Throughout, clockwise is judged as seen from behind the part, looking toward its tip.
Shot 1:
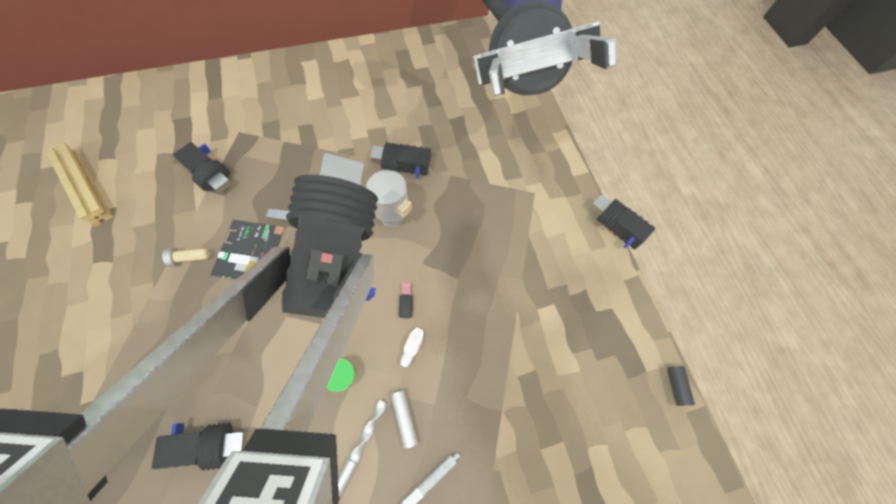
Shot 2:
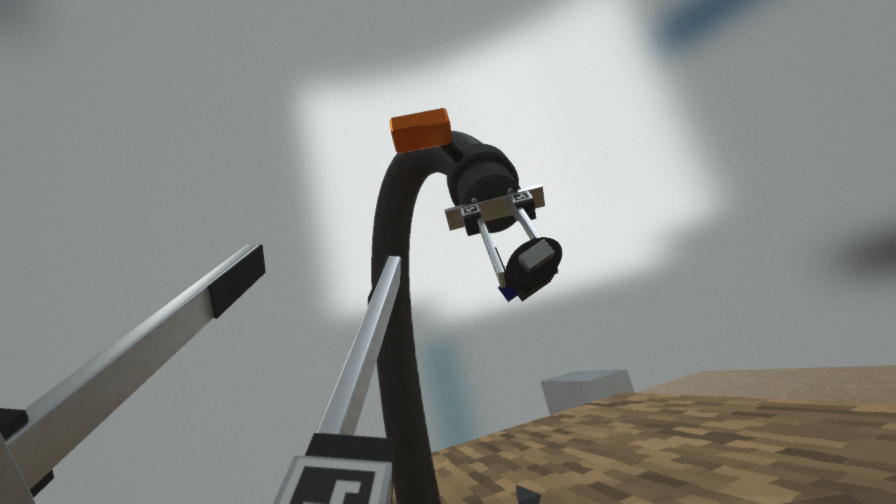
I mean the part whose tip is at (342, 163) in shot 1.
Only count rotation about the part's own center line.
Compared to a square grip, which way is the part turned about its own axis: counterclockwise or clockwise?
clockwise
